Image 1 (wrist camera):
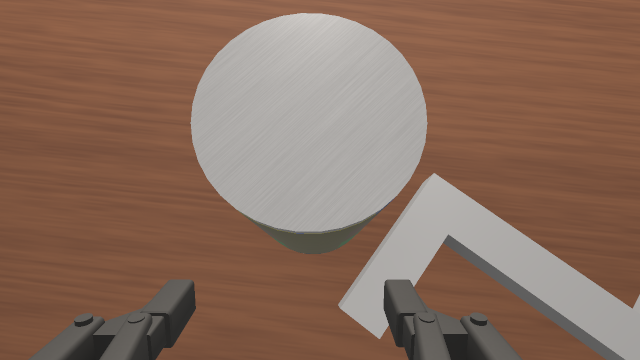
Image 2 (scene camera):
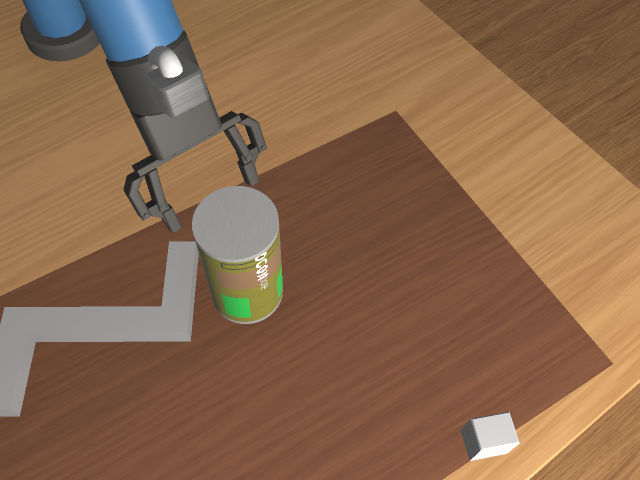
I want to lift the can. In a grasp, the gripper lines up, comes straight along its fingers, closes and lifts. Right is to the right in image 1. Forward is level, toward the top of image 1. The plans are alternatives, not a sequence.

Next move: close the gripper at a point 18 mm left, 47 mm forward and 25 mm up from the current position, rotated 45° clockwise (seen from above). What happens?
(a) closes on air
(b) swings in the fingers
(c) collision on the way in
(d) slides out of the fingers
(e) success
c

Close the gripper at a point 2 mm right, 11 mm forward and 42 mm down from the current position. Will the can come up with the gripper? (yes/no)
no
